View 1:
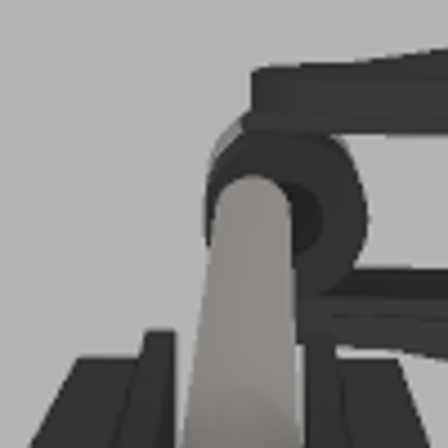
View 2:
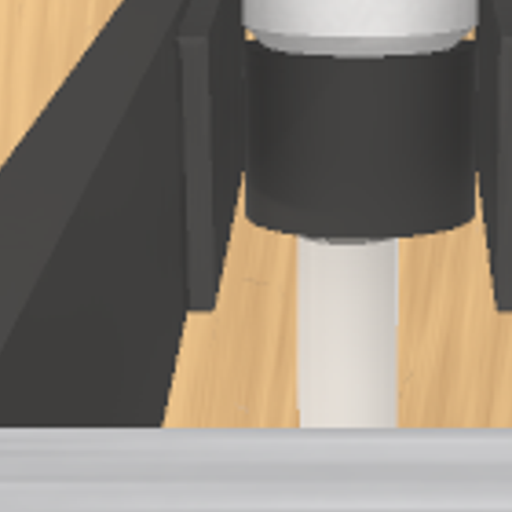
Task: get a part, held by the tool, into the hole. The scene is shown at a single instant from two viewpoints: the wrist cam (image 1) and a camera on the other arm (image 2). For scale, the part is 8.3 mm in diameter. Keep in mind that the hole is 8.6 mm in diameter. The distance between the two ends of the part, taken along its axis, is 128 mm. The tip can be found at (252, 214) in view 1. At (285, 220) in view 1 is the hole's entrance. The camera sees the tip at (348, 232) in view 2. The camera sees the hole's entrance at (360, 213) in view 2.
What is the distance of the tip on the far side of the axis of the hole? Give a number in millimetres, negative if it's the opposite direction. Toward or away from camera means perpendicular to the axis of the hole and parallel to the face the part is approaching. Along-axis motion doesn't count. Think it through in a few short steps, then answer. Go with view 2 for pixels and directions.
Tip at (348, 232), hole at (360, 213)
Gap along the axis ≈ 2.5 mm
Pushed straight in, it lands at (347, 203)
Its miss has a component of 9.9 px away from the camera
Scale that way ≈ 2.61 px/mm
Offset = 9.9 / 2.61 = 3.8 mm
Answer: +3.8

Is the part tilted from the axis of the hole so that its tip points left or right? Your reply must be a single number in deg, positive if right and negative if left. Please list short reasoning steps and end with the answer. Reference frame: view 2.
Tip at (348, 232)
10 mm back along its center line: (348, 348)
If it were straight, that would be at (348, 349)
The difference has a component of 0.2 px left
At about 11.9 px/mm, that's 0.2 / 11.9 = 0.0 mm
Its back end leans asin(0.0 / 10) = 0° that way
Answer: 0

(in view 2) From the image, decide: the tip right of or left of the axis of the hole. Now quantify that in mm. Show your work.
Tip at (348, 232), hole at (360, 213)
Gap along the axis ≈ 2.5 mm
Pushed straight in, it lands at (347, 203)
Its miss has a component of 12.5 px left
Scale that way ≈ 12.17 px/mm
Offset = 12.5 / 12.17 = 1.0 mm
Answer: left, 1.0 mm

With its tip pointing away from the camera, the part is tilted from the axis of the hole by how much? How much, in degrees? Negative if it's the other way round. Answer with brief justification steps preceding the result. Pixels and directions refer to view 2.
Tip at (348, 232)
10 mm back along its center line: (348, 348)
If it were straight, that would be at (348, 349)
The difference has a component of 0.5 px away from the camera
At about 3.47 px/mm, that's 0.5 / 3.47 = 0.1 mm
Its back end leans asin(0.1 / 10) = 1° that way, so its tip points toward the camera
Answer: -1
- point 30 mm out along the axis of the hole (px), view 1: (291, 272)
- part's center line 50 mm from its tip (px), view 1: (247, 308)
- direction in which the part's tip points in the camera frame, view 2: [0.00, -0.99, -0.13]
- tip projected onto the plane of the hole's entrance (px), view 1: (252, 210)

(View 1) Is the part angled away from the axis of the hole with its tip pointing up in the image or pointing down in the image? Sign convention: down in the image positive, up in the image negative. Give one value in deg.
0
